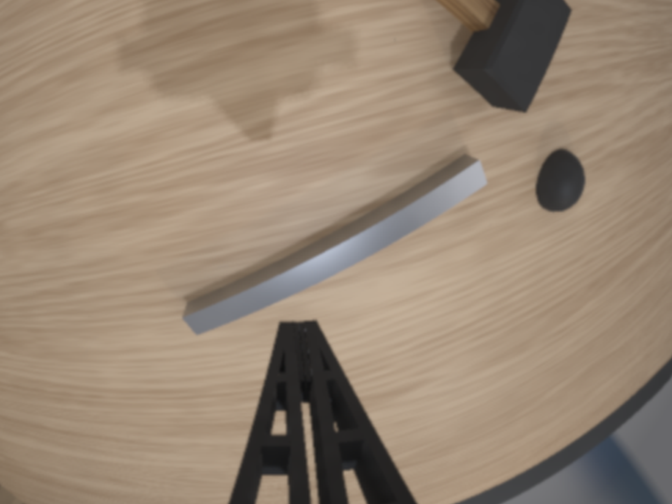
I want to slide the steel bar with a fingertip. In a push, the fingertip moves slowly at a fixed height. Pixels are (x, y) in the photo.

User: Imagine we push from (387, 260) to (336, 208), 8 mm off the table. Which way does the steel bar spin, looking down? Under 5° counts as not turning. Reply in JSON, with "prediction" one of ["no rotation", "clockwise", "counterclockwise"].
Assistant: {"prediction": "counterclockwise"}
